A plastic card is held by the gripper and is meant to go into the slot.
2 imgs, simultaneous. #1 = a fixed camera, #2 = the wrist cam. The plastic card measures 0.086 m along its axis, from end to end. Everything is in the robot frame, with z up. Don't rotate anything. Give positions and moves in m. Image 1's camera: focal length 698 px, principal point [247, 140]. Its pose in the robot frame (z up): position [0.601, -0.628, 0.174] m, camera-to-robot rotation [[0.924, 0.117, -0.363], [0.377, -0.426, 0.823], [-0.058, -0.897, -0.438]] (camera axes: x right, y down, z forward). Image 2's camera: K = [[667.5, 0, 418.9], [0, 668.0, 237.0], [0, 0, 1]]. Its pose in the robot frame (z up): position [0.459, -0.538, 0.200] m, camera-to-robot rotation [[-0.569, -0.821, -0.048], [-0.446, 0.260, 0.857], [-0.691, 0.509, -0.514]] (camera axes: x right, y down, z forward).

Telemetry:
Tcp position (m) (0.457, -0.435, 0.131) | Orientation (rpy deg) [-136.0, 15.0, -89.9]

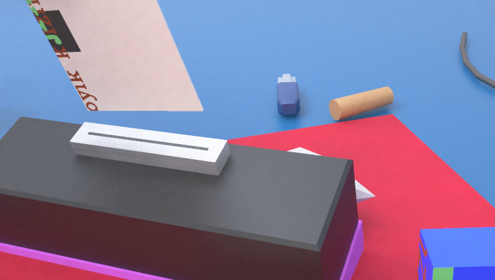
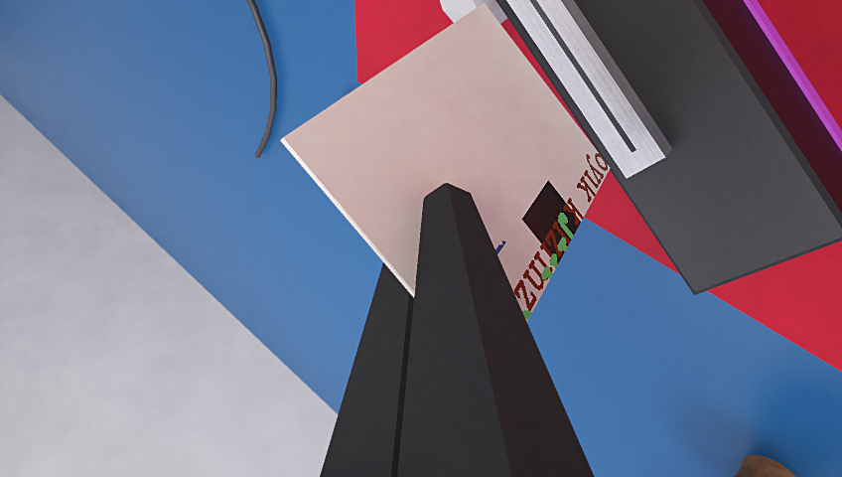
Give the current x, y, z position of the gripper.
(0.457, -0.435, 0.131)
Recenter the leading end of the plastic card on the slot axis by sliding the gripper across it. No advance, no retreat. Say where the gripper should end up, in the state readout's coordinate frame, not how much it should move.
(0.457, -0.439, 0.130)
